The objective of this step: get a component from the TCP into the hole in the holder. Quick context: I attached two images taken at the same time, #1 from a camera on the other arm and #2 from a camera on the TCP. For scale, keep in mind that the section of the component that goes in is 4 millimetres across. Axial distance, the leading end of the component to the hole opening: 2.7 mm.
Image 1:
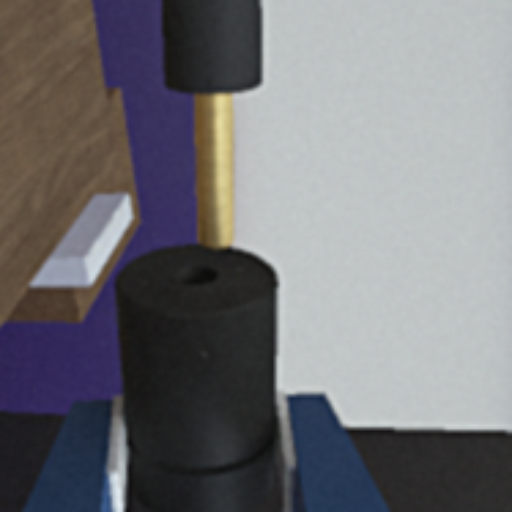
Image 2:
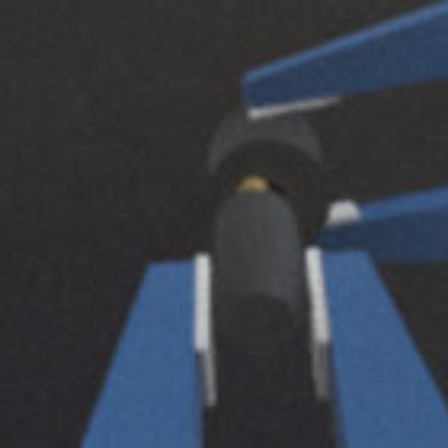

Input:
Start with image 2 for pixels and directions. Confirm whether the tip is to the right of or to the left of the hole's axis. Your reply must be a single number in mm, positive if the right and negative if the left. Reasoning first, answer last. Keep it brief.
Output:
Tip at (252, 191), hole at (269, 199)
Gap along the axis ≈ 2.7 mm
Pushed straight in, it lands at (252, 186)
Its miss has a component of 17.3 px to the left
Scale that way ≈ 7.2 px/mm
Offset = 17.3 / 7.2 = 2.4 mm
Answer: -2.4

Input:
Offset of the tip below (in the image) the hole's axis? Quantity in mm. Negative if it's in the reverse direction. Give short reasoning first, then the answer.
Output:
Tip at (252, 191), hole at (269, 199)
Gap along the axis ≈ 2.7 mm
Pushed straight in, it lands at (252, 186)
Its miss has a component of 13.1 px toward the top of the picture
Scale that way ≈ 7.03 px/mm
Offset = 13.1 / 7.03 = 1.9 mm
Answer: -1.9
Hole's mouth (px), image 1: (196, 275)
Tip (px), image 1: (216, 244)
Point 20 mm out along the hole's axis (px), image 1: (191, 94)
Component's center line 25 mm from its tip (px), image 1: (211, 14)
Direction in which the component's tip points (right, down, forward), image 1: [0.03, 0.88, 0.48]
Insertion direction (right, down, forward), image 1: [0.03, 0.88, 0.48]
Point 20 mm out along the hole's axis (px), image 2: (274, 241)
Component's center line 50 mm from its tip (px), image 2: (261, 324)
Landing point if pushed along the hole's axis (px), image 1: (216, 267)
